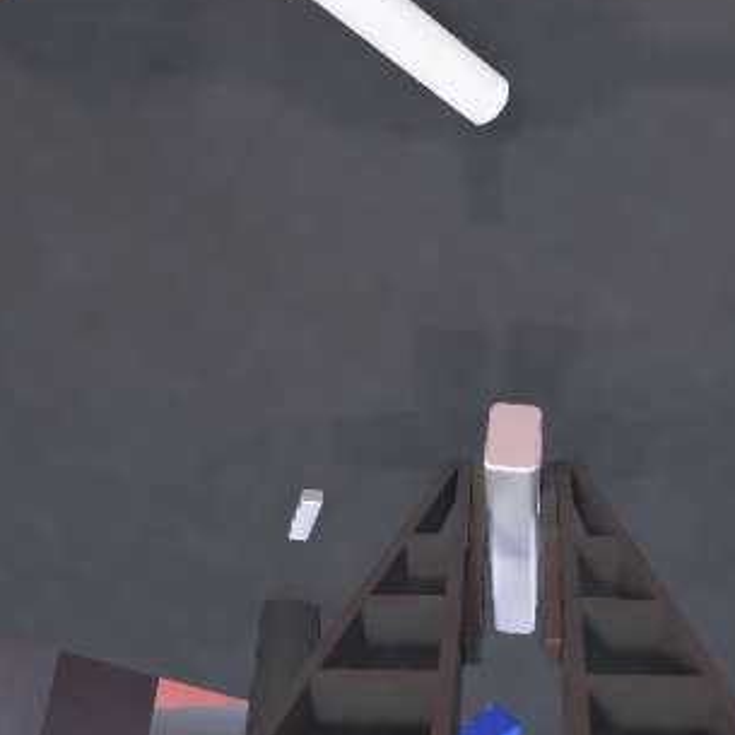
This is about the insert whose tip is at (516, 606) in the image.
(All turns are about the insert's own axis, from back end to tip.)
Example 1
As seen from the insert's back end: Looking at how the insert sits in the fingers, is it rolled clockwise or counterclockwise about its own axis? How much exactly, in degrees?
clockwise, 4°

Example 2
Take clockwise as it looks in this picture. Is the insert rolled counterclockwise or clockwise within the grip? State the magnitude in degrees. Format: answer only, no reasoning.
clockwise, 4°
